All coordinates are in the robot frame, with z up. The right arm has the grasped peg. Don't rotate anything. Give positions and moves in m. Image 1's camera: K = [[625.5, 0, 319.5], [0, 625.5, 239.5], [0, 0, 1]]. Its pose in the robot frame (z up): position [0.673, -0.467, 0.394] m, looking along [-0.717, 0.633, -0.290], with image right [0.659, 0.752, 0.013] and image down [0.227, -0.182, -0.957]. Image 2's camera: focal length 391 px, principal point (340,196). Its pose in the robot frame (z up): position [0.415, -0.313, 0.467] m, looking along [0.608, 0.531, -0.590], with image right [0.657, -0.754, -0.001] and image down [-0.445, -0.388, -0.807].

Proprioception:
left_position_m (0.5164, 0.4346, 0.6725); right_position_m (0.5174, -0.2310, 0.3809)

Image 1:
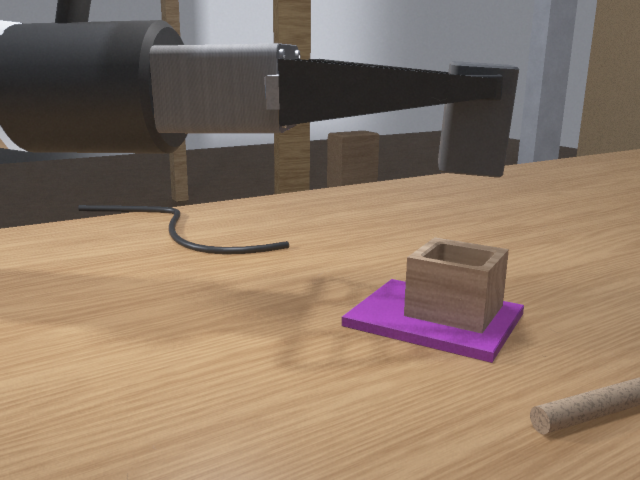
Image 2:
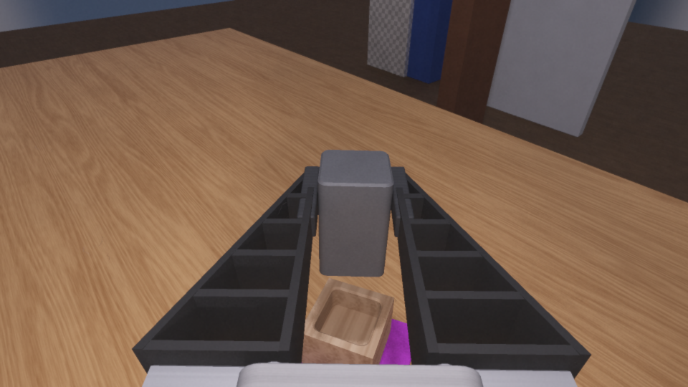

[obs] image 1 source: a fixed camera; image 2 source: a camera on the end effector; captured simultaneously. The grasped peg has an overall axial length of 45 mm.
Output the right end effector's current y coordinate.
-0.2310

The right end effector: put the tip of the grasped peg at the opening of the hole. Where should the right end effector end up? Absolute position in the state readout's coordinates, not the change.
(0.5160, -0.2312, 0.3416)

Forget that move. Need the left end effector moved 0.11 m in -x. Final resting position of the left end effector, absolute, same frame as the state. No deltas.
(0.4064, 0.4346, 0.6725)
